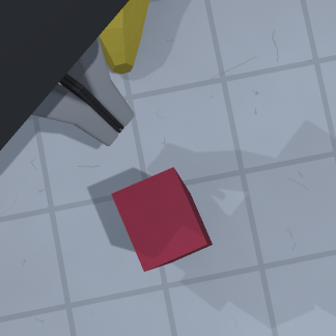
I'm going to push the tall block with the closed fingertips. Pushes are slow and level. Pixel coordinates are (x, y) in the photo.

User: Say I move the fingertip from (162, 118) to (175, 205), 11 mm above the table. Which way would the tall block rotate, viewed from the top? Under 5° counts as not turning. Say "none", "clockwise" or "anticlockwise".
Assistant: none
